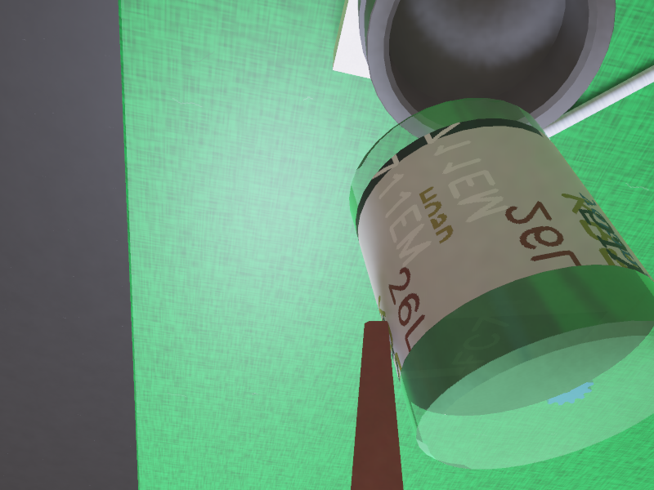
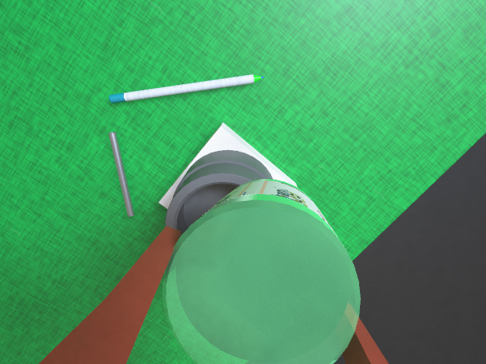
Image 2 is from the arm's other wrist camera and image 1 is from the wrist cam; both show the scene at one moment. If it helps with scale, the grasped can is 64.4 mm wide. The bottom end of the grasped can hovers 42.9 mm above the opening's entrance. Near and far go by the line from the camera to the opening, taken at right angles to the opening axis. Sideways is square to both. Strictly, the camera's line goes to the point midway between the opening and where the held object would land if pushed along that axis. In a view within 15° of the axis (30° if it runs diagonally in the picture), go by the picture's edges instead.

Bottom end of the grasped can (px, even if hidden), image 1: (446, 182)
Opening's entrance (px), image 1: (487, 43)
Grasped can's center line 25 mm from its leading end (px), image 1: (473, 237)
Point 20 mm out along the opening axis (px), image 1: (500, 65)
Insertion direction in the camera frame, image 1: [0.02, -0.62, 0.78]
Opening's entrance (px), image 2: (223, 229)
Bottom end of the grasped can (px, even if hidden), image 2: (267, 234)
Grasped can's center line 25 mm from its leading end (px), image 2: (265, 247)
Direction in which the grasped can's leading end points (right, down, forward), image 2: [0.10, -0.09, 0.99]
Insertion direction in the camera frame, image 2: [0.00, -0.31, 0.95]
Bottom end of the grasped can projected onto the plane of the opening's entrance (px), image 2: (263, 205)
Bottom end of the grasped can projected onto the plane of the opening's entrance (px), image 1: (430, 122)

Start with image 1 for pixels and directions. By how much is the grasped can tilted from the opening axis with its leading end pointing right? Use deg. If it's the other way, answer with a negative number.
-6

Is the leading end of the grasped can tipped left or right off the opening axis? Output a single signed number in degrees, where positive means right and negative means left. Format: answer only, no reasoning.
-6

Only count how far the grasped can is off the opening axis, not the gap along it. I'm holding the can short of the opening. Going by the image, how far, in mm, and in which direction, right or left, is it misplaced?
28.6 mm, left

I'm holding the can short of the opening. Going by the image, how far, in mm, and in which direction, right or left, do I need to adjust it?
28.6 mm, right

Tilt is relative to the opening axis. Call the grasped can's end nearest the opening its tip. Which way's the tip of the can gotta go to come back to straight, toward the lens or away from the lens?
Away

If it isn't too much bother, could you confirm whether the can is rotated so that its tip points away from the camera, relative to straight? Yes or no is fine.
No

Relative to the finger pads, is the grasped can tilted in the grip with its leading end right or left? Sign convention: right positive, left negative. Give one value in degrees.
-11

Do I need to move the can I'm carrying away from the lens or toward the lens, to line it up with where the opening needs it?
I need to move it toward the lens.

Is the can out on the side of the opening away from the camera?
Yes

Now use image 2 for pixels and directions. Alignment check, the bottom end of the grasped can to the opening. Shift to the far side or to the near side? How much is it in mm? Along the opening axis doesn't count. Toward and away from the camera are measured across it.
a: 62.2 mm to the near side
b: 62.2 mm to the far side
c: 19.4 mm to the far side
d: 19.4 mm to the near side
c

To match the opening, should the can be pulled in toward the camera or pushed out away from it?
Pushed out
